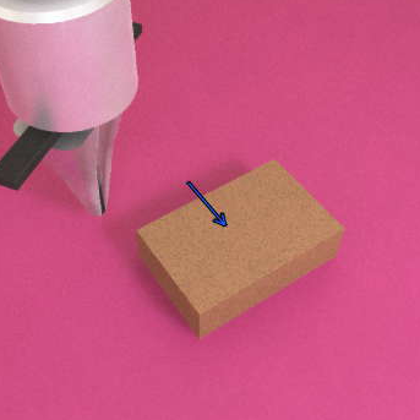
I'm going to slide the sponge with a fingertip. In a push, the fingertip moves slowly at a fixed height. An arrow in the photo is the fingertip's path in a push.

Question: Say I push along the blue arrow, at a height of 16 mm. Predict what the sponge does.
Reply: It slides along with almost no turn.
